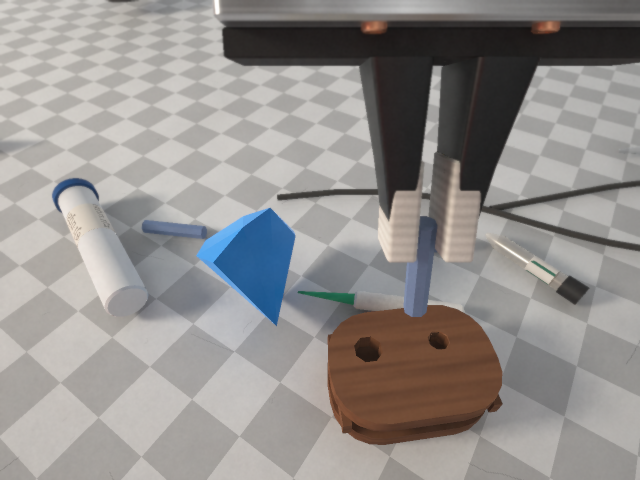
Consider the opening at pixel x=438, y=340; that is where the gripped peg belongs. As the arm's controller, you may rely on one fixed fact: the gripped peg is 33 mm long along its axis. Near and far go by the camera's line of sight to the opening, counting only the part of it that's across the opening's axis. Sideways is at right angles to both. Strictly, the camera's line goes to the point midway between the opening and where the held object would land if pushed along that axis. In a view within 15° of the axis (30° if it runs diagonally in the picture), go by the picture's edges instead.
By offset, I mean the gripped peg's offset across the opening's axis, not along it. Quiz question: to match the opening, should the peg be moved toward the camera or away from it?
Away from it
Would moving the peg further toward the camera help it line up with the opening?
No
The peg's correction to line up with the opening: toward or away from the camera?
Away
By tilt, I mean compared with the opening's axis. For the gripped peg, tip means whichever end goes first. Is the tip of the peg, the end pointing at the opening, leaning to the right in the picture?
Yes
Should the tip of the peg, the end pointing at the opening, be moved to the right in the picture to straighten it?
No
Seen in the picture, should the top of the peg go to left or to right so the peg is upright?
right
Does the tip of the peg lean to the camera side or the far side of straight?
It leans to the camera side, by 9°.
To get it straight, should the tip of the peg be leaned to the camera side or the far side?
Lean it 9° to the far side.
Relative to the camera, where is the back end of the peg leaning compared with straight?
Away from the camera
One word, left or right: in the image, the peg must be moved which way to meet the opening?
right
